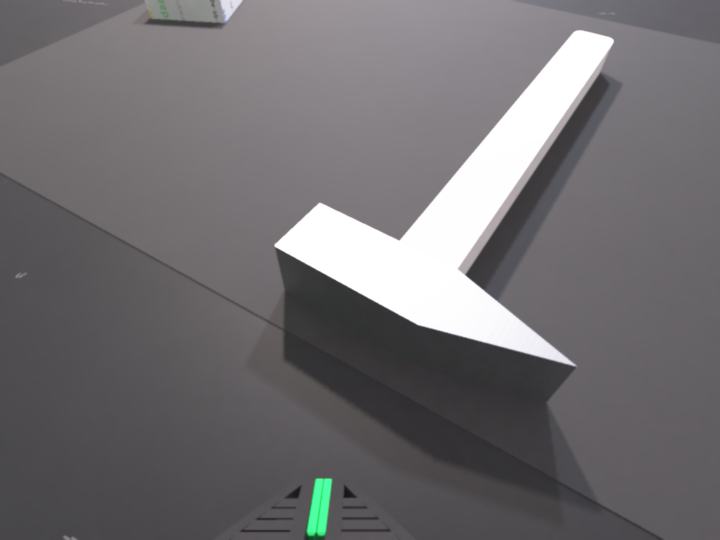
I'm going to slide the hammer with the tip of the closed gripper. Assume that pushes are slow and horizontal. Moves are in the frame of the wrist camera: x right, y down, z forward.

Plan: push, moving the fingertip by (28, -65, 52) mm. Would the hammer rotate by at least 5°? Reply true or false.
false
